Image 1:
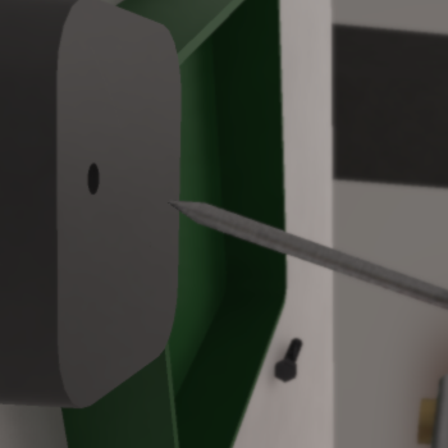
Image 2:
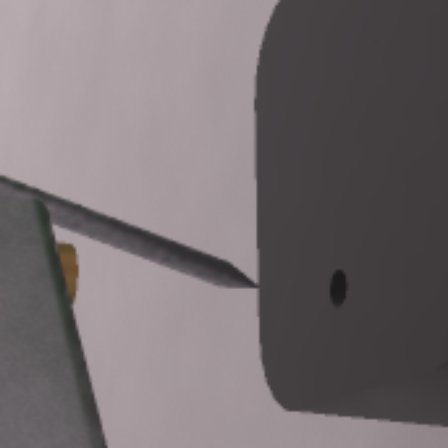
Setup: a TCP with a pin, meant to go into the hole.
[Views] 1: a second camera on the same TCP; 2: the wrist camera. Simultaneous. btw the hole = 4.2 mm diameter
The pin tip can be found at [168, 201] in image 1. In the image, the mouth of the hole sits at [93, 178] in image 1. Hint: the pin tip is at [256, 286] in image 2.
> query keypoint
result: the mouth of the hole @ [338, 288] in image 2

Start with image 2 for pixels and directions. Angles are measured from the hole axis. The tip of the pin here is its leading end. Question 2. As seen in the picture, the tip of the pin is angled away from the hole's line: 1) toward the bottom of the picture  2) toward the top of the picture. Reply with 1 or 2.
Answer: 1
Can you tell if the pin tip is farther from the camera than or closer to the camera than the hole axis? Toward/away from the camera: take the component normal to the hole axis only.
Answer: closer
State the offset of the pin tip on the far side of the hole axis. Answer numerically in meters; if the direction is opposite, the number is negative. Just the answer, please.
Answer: -0.002
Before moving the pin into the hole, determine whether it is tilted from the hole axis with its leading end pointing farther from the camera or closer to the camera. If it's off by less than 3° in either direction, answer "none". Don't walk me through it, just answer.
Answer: farther
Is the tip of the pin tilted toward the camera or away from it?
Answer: away
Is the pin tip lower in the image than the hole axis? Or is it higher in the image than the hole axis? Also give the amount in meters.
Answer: lower, 0.001 m
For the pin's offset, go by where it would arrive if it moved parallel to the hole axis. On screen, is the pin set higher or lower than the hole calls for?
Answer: lower
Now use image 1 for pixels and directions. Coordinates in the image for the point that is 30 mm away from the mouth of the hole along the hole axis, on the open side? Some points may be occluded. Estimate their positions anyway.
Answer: [324, 196]
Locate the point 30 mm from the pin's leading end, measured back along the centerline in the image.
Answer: [383, 277]
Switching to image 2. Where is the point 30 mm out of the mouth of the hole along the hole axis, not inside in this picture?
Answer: [68, 259]
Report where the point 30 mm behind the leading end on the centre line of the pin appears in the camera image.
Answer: [16, 195]
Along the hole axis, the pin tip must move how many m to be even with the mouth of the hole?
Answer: 0.010 m
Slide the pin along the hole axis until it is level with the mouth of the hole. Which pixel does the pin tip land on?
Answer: [347, 296]
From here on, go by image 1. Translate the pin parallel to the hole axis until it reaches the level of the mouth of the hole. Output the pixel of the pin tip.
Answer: [89, 195]
